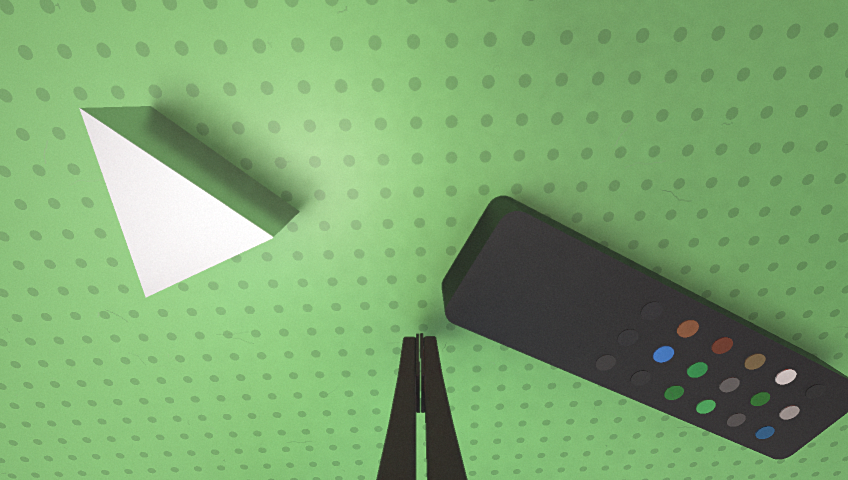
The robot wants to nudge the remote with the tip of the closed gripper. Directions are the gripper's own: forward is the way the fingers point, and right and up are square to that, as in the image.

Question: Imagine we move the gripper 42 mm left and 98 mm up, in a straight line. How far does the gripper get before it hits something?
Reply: All the way

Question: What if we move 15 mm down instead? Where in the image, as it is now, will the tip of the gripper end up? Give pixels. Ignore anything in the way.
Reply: (420, 381)

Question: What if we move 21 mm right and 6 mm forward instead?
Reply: (476, 338)

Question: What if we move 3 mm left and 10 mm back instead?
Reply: (410, 370)

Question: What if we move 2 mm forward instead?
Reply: (419, 346)
